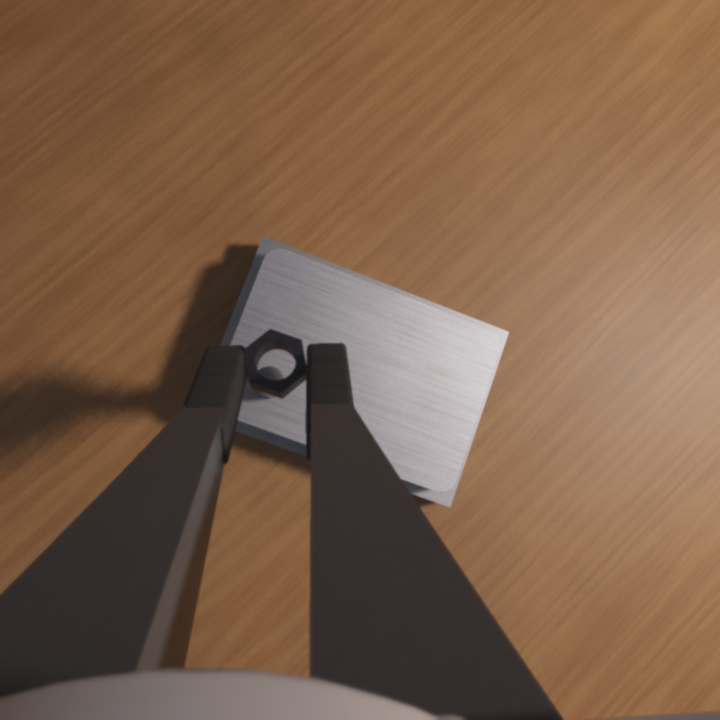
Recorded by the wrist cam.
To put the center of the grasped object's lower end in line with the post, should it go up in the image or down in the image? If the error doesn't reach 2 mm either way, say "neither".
down
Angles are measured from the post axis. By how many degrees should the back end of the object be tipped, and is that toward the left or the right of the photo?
4°, toward the right.
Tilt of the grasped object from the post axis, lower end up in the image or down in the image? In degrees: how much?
down, 10 degrees
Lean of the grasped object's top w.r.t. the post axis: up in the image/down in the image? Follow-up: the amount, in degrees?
up, 10 degrees
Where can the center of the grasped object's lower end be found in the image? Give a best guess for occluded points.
(277, 367)
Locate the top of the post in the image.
(268, 381)
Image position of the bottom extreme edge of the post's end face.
(268, 397)
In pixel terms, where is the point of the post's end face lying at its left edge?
(253, 381)
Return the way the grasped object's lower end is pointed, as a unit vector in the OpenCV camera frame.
[-0.07, 0.25, 0.97]
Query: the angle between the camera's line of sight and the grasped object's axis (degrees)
14 degrees
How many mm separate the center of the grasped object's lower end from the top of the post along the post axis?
Hard to tell when looking along the axis: probably 0 to 16 mm. A look from the side would settle it.
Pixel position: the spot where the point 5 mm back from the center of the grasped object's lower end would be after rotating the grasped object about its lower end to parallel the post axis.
(277, 366)
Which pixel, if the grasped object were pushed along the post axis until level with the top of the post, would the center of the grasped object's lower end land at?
(276, 371)
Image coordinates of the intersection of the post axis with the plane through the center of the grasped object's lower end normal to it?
(269, 379)
